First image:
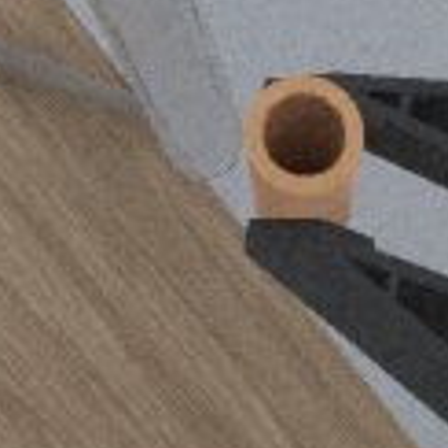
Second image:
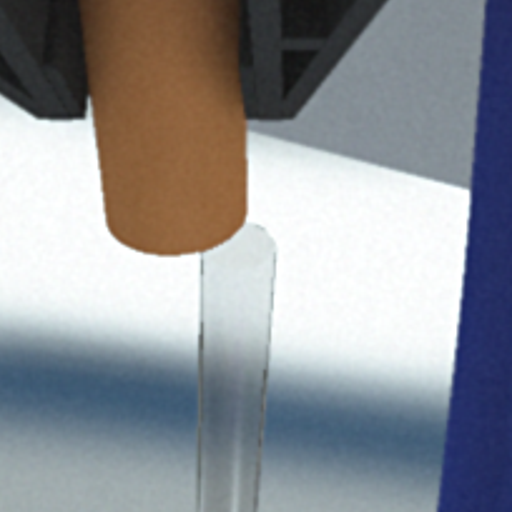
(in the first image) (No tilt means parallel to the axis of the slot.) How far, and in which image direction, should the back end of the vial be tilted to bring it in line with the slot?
4° to the right
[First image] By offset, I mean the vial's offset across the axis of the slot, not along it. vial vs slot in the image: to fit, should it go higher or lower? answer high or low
high
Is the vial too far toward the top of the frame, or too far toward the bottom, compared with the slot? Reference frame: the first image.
Too far toward the bottom
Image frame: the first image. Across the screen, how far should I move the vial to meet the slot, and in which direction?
14.1 mm to the right
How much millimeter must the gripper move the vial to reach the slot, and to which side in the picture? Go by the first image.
14.1 mm to the right
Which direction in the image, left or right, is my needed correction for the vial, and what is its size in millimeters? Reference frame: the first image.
Right, 14.1 mm
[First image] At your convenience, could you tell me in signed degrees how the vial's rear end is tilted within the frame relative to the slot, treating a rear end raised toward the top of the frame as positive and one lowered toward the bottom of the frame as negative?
+4°
